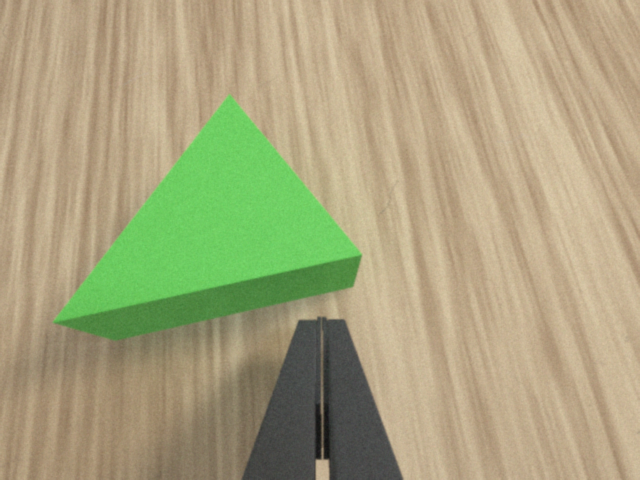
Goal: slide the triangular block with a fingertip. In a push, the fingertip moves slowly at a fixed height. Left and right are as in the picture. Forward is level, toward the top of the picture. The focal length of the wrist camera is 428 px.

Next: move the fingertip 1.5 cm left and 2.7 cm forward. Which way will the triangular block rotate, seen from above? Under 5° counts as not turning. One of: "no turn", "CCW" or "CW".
CCW

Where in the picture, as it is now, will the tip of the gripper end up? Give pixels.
(272, 248)

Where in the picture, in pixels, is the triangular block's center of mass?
(230, 237)

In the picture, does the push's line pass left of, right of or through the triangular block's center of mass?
Right of it
